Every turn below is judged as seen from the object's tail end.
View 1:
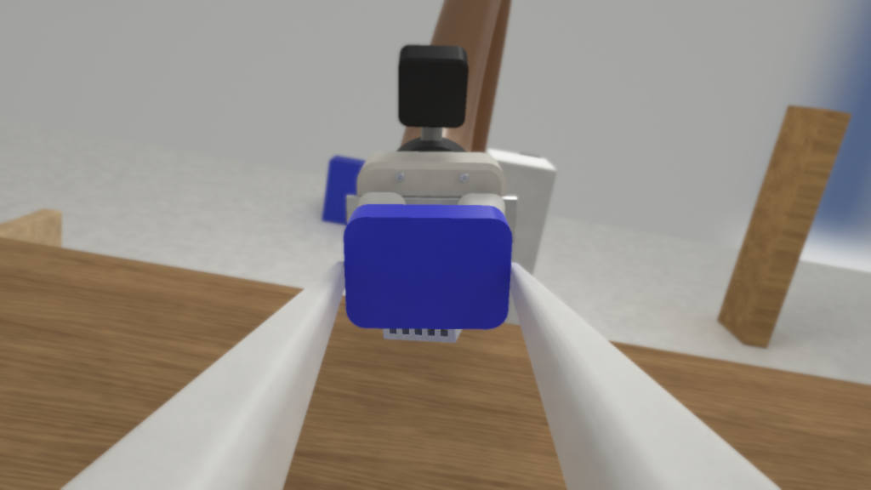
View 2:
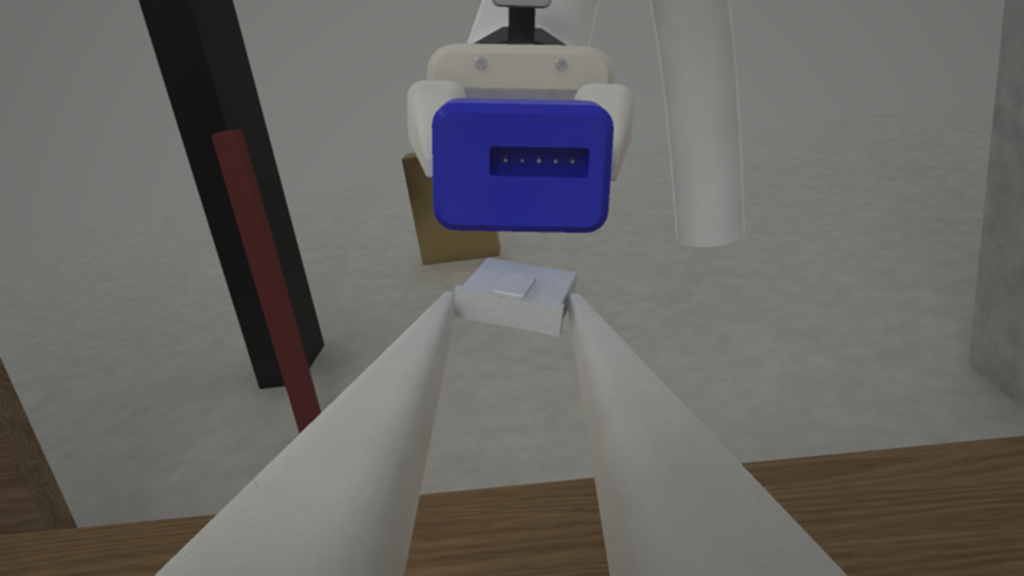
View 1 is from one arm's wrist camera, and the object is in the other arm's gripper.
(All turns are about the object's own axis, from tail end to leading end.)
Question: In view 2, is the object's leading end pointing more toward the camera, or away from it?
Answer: Away
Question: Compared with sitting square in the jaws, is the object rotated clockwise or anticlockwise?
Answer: Clockwise
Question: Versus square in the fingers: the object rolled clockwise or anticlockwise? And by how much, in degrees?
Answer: Clockwise, 4°
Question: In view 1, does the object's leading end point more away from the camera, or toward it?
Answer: Toward
